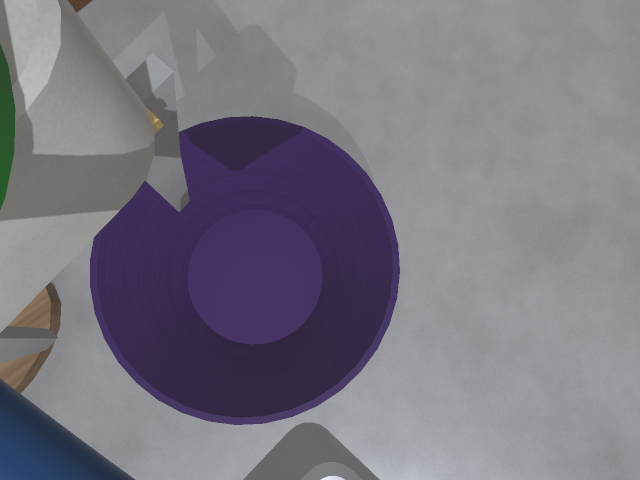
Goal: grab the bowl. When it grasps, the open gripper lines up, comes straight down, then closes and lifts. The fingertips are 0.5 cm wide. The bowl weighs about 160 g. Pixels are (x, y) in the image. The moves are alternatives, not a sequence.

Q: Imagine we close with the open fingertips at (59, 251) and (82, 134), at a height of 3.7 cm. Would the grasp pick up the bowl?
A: No.

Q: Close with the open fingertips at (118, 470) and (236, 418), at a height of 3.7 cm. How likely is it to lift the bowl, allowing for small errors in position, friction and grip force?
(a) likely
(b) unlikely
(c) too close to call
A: b
